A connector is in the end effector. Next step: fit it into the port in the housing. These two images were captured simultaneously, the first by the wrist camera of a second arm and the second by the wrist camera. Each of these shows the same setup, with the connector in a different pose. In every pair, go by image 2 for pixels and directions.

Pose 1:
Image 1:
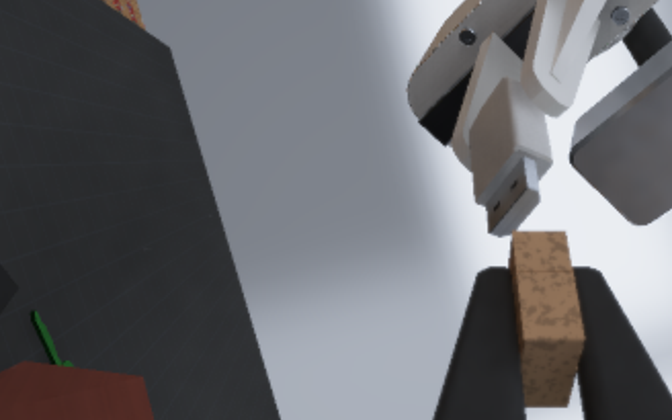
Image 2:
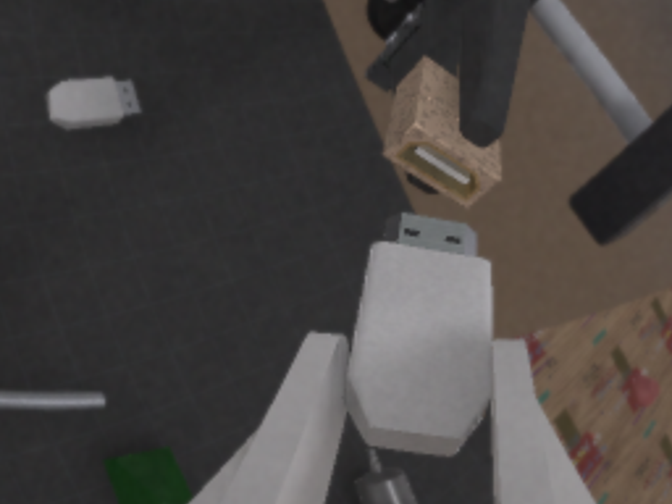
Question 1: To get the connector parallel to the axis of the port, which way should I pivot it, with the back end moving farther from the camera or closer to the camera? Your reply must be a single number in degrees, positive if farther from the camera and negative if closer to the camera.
0

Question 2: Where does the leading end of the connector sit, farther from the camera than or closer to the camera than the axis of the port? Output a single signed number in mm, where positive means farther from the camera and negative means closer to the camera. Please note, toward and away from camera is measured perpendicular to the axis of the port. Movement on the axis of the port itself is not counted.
+1.4

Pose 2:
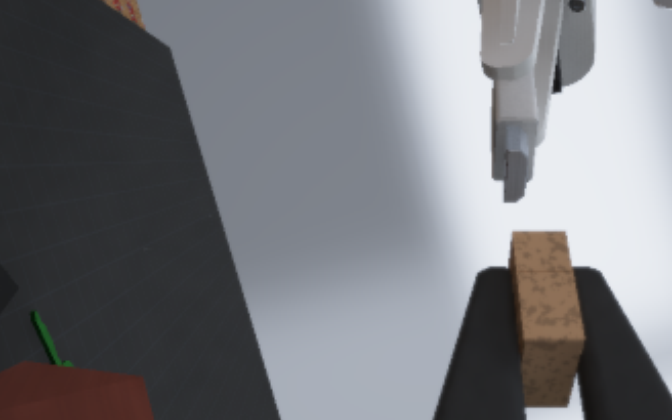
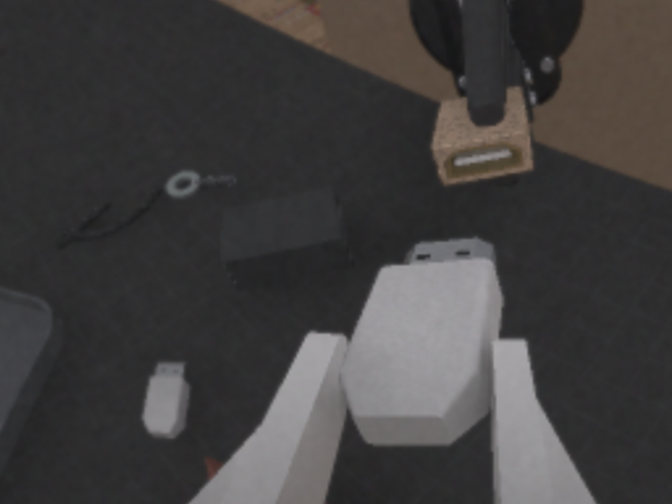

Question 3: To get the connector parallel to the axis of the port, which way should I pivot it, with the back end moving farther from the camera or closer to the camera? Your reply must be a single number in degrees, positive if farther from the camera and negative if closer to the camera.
+2

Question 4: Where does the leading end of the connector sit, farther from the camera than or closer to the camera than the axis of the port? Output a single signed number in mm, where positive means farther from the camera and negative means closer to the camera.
+1.6

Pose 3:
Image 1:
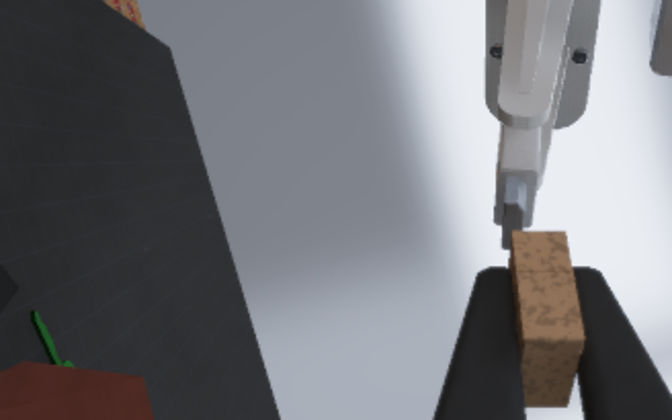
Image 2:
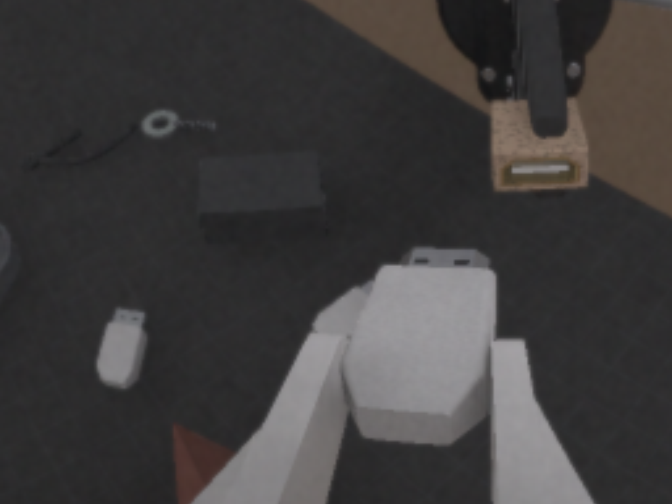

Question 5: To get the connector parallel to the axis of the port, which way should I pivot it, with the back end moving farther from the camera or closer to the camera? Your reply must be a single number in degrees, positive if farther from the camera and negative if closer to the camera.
+8

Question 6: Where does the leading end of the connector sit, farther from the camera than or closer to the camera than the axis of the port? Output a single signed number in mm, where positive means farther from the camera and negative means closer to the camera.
+0.8

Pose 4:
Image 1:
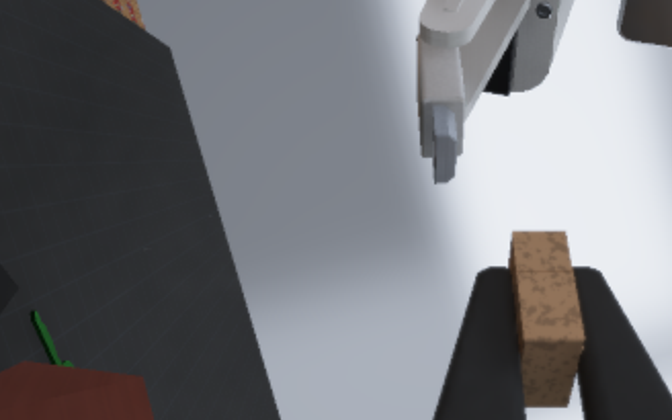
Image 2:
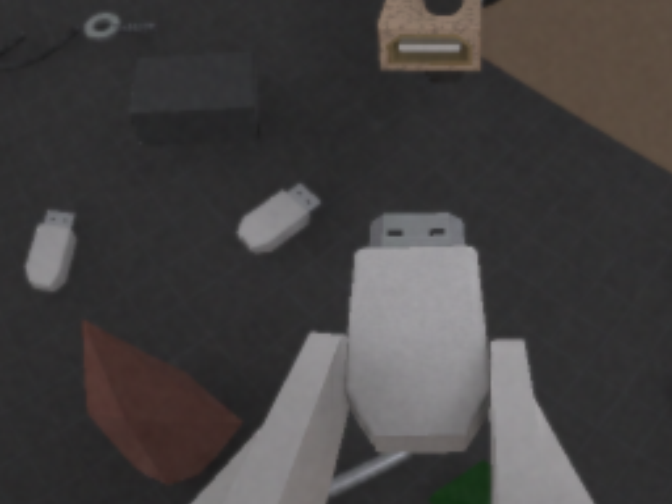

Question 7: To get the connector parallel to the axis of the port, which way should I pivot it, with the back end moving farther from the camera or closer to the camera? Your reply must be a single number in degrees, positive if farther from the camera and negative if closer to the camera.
-2

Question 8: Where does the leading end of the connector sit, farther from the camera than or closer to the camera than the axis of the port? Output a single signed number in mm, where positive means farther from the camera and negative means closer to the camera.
+14.9

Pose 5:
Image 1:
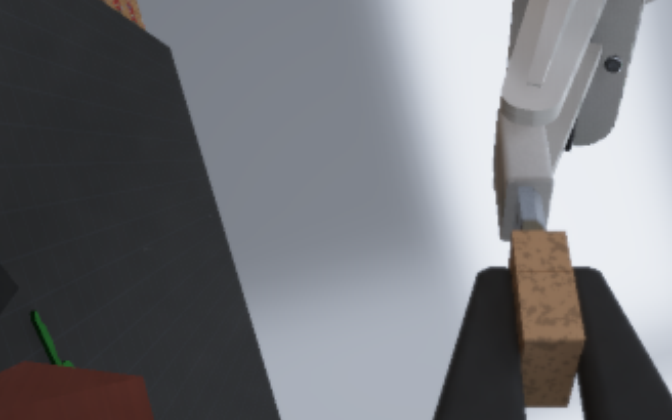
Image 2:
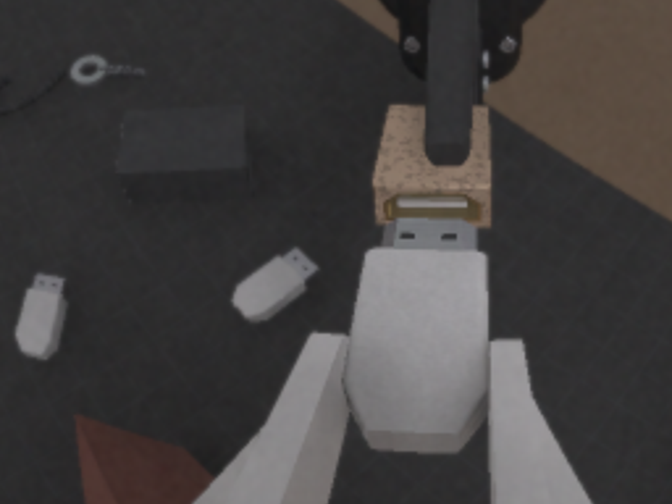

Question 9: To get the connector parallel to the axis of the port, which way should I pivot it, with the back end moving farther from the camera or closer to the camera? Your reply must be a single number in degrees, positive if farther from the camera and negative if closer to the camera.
0

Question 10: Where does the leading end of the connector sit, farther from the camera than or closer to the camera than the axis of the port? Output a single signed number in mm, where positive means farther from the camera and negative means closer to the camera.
0.0
